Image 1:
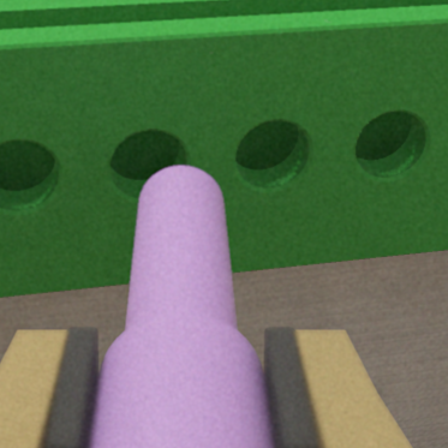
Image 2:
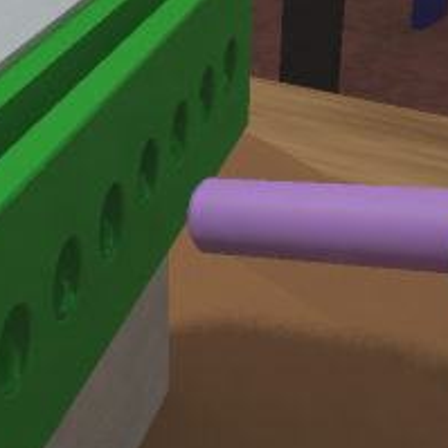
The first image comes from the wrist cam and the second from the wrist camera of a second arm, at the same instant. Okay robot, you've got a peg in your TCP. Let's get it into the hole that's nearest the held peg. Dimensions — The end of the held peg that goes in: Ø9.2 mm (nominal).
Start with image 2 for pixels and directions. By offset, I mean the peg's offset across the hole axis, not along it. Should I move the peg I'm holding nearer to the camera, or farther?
I should move it nearer.
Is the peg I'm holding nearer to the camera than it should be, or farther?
It's farther than it should be.
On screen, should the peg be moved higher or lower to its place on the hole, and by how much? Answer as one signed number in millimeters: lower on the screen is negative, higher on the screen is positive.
-2 mm
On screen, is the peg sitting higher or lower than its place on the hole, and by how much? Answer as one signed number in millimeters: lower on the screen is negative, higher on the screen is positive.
+2 mm
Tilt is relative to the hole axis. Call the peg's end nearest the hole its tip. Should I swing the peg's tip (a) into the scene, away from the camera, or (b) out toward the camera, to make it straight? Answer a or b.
b
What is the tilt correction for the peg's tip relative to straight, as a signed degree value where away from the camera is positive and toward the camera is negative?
-14°
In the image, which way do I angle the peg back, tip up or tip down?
Tip up
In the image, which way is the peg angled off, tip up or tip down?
Tip down
